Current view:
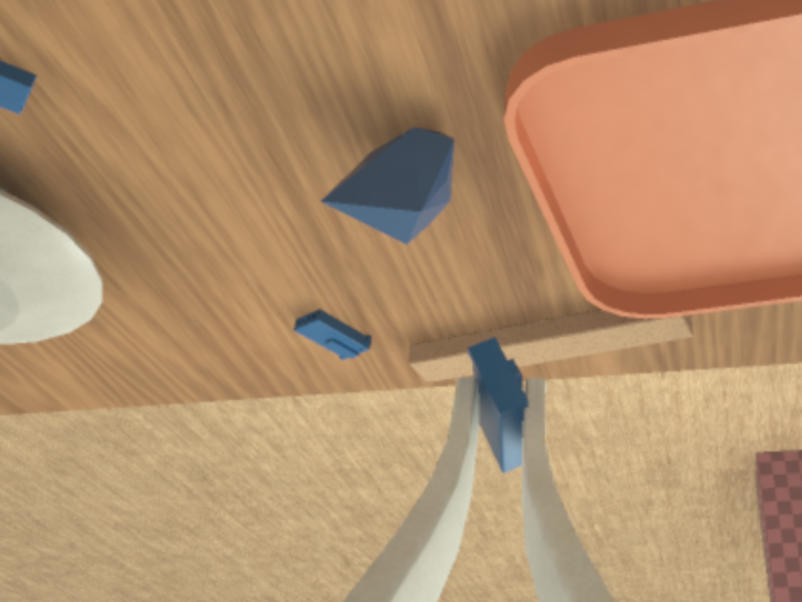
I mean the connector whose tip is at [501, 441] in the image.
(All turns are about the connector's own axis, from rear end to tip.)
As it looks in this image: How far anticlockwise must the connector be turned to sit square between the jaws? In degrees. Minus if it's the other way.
-27
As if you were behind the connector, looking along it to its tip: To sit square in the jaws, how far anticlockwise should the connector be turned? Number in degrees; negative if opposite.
-27
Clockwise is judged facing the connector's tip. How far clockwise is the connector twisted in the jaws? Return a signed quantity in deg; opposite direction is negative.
+27
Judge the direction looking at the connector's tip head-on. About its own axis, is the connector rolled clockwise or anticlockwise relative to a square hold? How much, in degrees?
27° clockwise
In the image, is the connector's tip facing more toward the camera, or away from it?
away
